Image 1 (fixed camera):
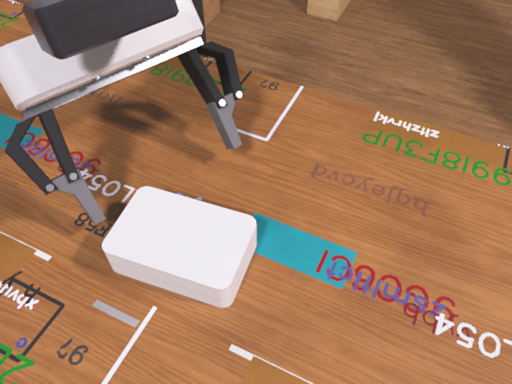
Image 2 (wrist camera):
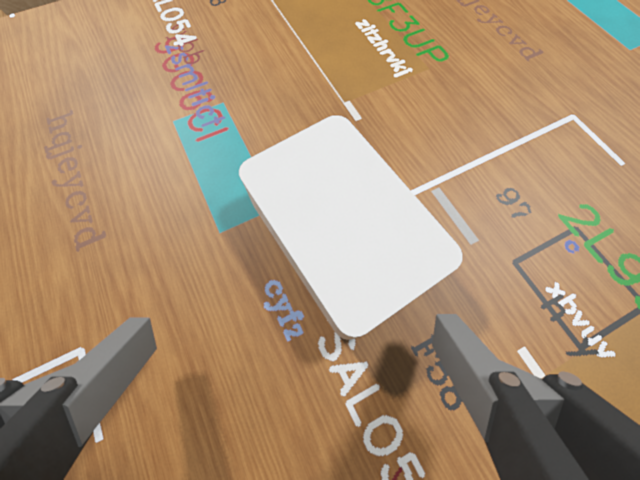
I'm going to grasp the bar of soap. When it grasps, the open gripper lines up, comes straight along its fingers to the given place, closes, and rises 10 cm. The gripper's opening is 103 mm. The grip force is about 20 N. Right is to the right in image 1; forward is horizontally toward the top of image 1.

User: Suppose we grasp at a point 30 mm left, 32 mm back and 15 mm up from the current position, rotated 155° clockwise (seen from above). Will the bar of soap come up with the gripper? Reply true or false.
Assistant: false
